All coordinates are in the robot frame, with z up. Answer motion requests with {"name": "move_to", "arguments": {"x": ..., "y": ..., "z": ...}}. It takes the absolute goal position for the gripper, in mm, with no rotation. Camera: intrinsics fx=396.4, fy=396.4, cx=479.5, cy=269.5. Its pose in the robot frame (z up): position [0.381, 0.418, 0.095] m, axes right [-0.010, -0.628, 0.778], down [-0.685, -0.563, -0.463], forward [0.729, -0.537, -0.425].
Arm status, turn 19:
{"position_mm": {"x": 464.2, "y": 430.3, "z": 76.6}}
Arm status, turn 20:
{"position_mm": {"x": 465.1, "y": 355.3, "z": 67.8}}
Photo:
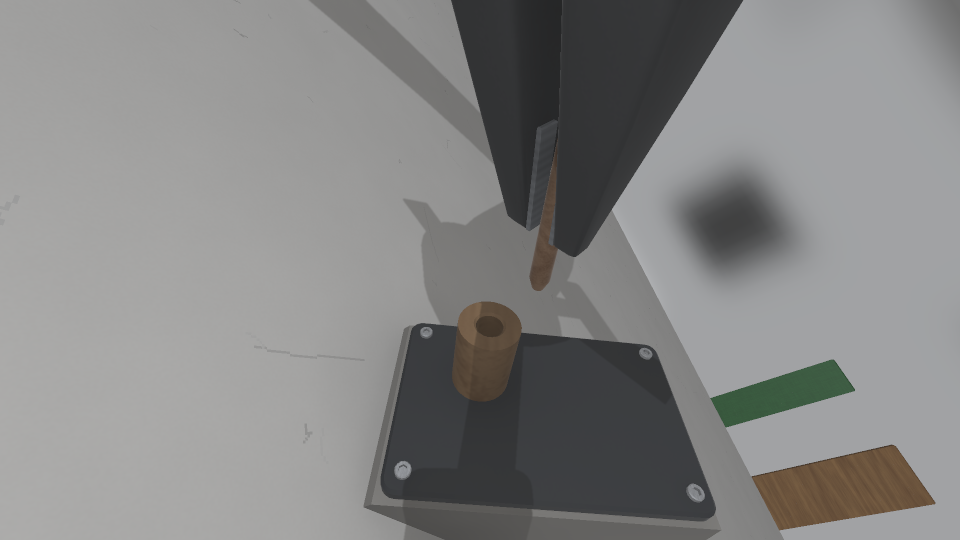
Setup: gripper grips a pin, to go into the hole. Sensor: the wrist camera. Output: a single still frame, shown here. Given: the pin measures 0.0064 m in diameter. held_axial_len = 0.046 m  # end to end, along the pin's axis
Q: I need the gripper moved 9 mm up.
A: {"name": "move_to", "arguments": {"x": 465.1, "y": 355.3, "z": 76.8}}

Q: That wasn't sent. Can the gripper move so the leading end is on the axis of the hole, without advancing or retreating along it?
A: {"name": "move_to", "arguments": {"x": 451.4, "y": 366.2, "z": 57.9}}
